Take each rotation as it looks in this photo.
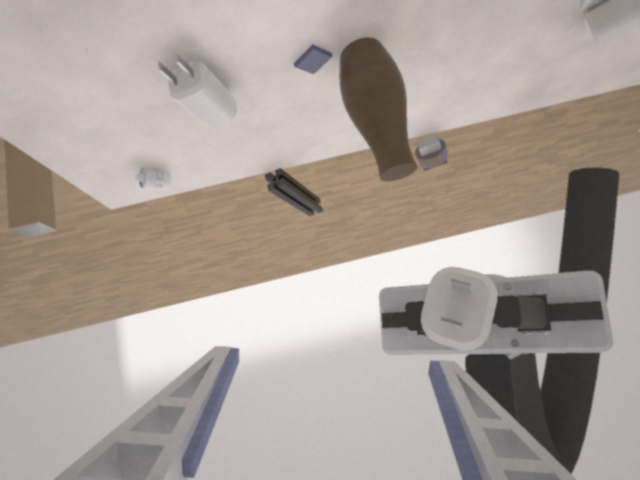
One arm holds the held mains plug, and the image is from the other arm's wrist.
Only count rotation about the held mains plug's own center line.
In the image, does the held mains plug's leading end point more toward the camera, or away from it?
toward
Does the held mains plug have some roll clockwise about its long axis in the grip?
yes
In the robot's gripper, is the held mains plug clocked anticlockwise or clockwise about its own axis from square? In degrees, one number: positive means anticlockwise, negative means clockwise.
-19
